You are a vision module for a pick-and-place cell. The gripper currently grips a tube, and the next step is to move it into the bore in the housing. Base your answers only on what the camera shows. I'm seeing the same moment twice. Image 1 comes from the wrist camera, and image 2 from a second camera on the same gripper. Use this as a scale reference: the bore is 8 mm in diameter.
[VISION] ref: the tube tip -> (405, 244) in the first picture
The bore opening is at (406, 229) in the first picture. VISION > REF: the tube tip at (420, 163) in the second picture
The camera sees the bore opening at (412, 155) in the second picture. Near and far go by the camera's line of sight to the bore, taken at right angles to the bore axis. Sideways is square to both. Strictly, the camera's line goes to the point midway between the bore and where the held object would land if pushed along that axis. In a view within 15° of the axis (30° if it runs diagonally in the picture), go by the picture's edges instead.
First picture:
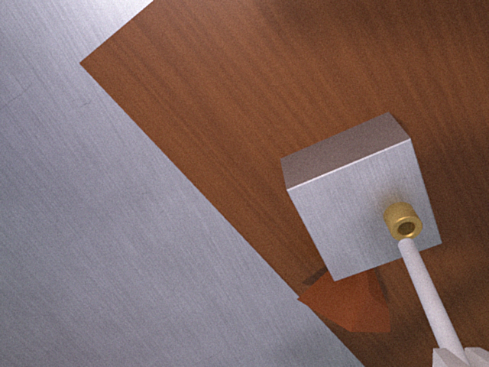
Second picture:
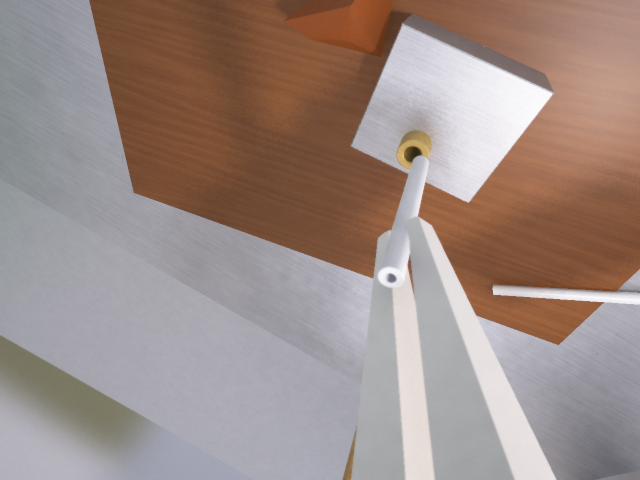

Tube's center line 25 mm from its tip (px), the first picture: (425, 287)
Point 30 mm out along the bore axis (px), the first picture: (433, 276)
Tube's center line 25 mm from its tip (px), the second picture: (413, 188)
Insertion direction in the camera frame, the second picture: [0.34, -0.59, 0.73]
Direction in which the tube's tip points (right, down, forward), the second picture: [0.32, -0.55, 0.77]
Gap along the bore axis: 12.1 mm
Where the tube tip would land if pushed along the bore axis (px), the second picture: (423, 151)
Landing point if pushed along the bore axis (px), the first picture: (396, 226)

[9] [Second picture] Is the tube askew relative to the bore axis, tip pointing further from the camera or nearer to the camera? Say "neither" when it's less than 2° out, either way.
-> Further

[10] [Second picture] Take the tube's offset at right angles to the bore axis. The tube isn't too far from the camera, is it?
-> No, it isn't.

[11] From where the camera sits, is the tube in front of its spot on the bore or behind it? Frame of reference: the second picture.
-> in front

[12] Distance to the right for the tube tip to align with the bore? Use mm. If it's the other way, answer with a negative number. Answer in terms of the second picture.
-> -4.5

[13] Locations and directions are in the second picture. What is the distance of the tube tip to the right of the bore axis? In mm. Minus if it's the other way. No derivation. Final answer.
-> +4.5

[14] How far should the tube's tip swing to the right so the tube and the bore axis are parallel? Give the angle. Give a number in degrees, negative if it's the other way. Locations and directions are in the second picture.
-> +0.6

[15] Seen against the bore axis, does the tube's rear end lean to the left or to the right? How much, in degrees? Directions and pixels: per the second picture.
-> 0.6° right
